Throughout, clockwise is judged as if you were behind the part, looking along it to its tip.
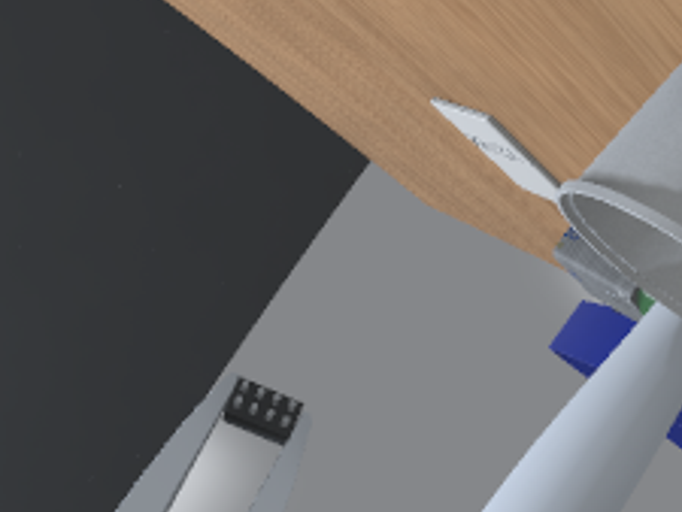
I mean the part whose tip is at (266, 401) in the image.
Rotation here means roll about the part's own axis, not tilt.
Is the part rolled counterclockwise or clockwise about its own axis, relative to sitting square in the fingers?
clockwise
